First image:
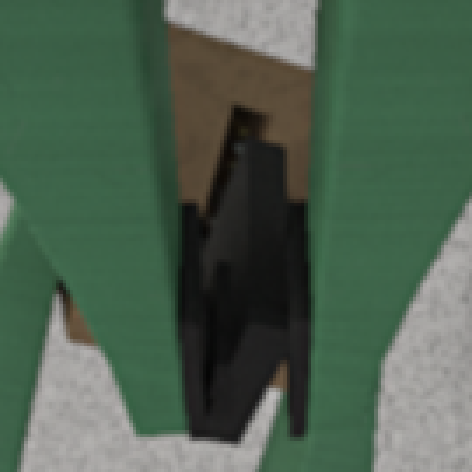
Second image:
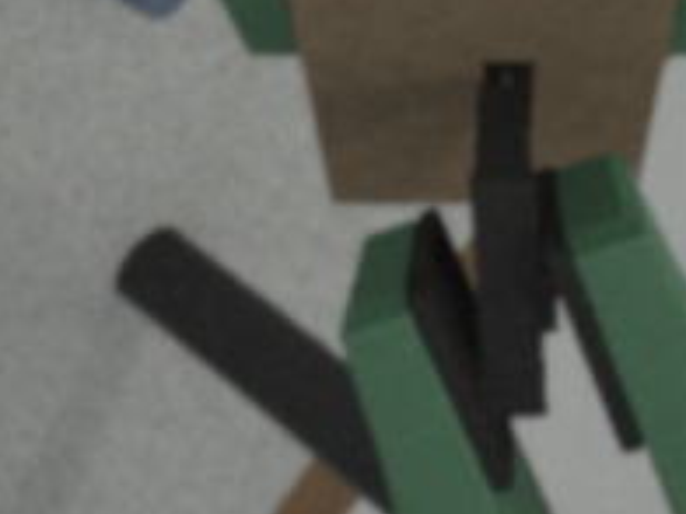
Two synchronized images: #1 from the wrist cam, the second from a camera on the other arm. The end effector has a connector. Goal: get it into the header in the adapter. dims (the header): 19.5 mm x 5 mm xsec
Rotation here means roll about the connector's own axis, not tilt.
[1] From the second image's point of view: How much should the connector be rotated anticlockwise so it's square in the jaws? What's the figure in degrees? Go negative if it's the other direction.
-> 17.6
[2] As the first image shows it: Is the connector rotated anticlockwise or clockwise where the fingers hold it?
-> Clockwise
